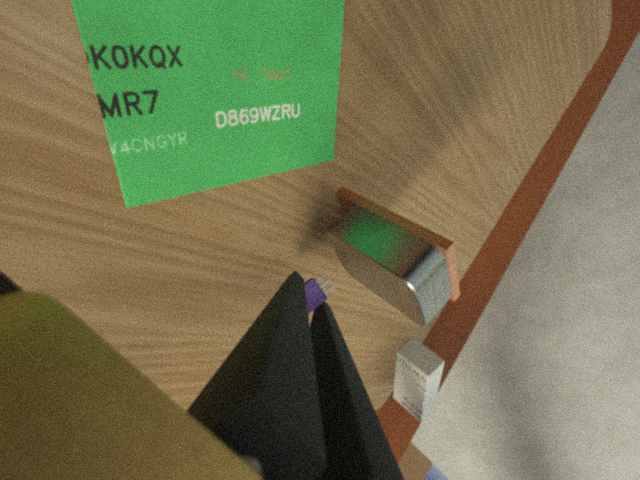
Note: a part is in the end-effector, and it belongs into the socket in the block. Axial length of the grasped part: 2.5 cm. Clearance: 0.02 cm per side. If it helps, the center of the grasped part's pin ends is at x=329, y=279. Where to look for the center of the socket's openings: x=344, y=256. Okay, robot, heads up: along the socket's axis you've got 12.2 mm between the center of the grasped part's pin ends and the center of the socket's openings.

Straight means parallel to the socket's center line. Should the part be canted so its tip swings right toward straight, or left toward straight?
Left
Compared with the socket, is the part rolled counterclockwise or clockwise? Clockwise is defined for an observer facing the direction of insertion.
counterclockwise
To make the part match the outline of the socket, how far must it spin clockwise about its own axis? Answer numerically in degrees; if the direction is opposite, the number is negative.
40
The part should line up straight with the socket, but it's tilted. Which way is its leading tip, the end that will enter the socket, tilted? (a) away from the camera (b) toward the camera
a
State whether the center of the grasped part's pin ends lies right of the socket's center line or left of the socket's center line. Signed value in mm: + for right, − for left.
2.6
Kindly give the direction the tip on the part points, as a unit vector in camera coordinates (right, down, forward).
[0.75, -0.56, 0.35]
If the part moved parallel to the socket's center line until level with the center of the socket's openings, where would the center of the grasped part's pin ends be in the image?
x=347, y=261
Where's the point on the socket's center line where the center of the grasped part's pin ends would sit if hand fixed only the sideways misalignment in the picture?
x=326, y=275
